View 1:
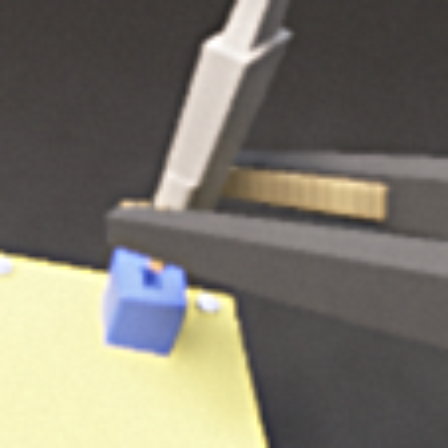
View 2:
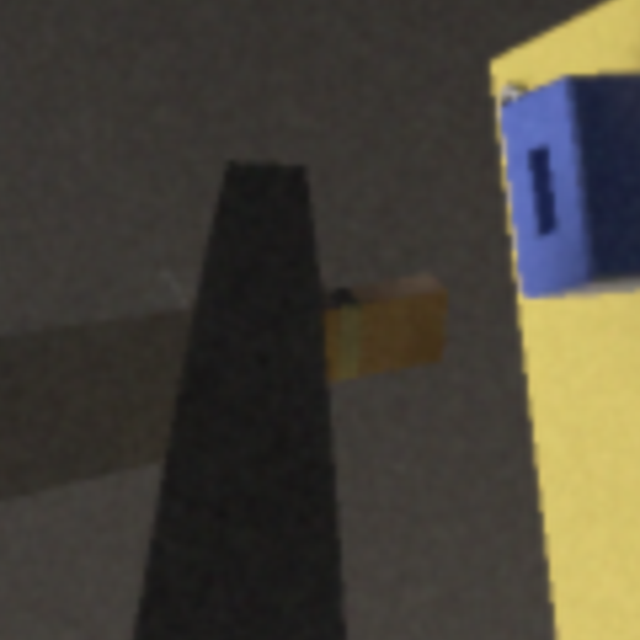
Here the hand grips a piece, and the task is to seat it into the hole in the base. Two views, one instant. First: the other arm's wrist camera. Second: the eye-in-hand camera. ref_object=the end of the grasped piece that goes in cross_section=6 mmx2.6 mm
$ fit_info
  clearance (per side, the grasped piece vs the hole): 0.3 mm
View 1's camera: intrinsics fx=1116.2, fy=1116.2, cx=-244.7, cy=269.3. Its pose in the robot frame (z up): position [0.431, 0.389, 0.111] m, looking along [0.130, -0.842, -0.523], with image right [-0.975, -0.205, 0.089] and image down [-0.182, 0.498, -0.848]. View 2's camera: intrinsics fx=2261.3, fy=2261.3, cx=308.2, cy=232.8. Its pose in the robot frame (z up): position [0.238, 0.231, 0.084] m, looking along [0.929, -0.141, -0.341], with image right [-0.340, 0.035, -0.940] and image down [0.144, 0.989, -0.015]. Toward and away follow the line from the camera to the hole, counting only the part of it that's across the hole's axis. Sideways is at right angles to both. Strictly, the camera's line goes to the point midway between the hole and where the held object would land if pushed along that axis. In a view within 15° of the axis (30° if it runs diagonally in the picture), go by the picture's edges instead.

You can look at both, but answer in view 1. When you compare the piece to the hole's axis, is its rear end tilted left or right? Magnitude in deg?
right, 1 degree
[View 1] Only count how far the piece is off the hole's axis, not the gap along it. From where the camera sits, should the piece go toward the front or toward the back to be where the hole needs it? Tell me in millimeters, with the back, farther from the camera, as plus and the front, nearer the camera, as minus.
+8.8 mm
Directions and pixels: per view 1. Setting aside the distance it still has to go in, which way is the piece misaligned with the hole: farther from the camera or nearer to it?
Nearer
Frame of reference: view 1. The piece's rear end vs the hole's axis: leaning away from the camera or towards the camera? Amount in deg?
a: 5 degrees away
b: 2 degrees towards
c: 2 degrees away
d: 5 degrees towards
d
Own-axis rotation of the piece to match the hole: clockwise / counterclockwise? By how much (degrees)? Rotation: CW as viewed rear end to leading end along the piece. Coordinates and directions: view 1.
counterclockwise, 35 degrees
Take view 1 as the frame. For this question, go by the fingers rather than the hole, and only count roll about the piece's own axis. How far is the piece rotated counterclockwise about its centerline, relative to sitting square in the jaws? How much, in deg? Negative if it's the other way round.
3
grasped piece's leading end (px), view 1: (162, 262)
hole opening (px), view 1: (151, 277)
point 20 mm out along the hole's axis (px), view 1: (184, 183)
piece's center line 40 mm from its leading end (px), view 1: (242, 56)
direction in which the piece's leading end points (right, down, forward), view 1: [-0.05, 0.75, 0.65]
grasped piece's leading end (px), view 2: (438, 317)
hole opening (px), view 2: (542, 190)
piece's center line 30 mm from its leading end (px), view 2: (41, 387)
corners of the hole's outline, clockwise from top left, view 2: (527, 150), (546, 142), (556, 230), (537, 236)
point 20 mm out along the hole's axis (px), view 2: (289, 204)
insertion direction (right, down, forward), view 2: [0.93, -0.06, 0.35]
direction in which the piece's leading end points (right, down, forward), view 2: [0.92, -0.15, 0.36]
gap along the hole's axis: 8.9 mm
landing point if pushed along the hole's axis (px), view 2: (548, 308)
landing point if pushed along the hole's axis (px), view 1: (148, 304)
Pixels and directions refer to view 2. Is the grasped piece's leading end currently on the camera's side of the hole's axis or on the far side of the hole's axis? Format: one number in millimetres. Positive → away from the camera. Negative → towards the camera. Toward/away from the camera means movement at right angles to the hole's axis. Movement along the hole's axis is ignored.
0.3
